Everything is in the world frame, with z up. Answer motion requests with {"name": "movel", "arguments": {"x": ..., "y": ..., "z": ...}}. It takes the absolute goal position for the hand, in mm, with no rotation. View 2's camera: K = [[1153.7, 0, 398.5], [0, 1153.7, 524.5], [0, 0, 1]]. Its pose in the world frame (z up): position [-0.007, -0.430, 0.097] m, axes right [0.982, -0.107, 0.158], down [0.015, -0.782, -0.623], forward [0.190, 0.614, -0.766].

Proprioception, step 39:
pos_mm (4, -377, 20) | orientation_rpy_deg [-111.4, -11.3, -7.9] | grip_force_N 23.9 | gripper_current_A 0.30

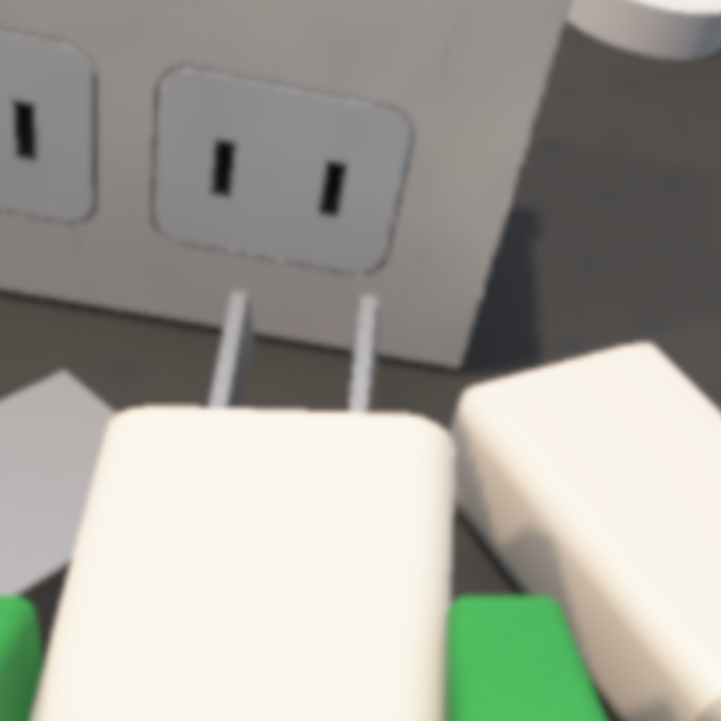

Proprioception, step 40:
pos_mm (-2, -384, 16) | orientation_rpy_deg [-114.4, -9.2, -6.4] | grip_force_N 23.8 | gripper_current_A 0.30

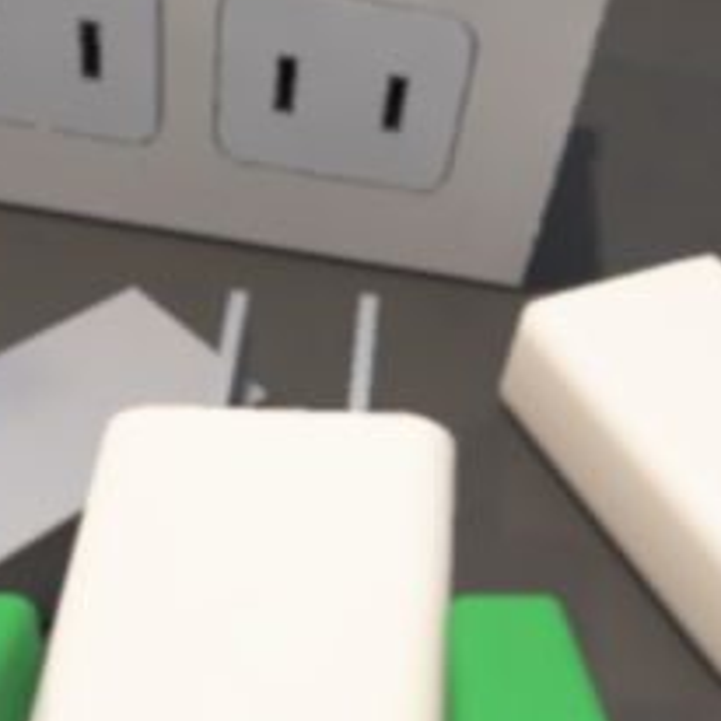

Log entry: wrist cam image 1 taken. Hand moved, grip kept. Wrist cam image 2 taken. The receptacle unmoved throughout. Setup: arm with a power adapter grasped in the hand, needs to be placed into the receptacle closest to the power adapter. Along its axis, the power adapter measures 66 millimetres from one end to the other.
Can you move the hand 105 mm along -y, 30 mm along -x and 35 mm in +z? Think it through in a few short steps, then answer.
Now at (-2, -384, 16)
Move by (-30, -105, 35)
x: -2 - 30 = -32
y: -384 - 105 = -489
z: 16 + 35 = 51
So: {"name": "movel", "arguments": {"x": -32, "y": -489, "z": 51}}
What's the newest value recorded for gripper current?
0.30 A
